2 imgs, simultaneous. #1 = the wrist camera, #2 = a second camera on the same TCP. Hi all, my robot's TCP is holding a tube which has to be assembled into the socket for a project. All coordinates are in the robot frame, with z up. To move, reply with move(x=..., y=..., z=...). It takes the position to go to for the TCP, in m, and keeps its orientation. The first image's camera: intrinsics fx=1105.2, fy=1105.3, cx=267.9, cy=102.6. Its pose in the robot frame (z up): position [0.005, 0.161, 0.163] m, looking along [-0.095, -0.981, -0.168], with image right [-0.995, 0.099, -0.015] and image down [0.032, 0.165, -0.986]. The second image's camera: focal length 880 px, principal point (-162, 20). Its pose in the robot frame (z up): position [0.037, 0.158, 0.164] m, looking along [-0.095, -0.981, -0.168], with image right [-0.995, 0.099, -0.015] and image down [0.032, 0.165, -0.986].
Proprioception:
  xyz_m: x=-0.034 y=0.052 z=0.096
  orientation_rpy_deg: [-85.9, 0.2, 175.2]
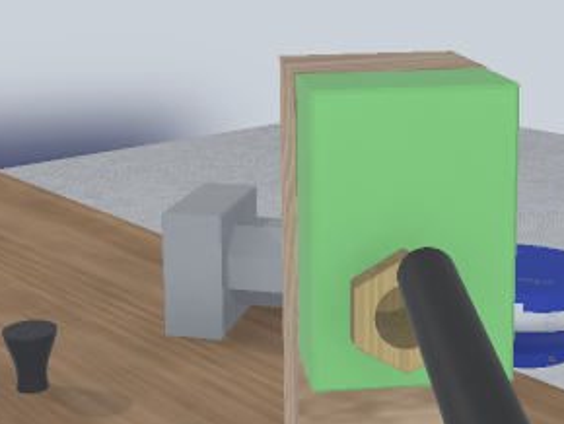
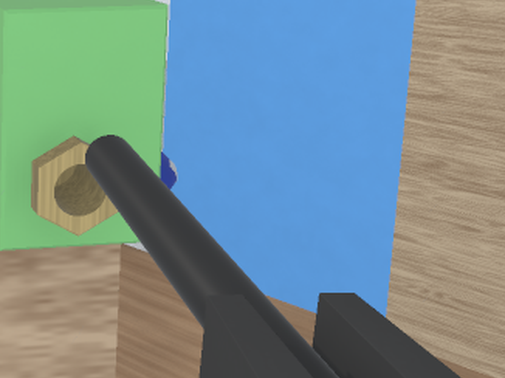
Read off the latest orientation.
[-85.9, 0.2, 175.2]
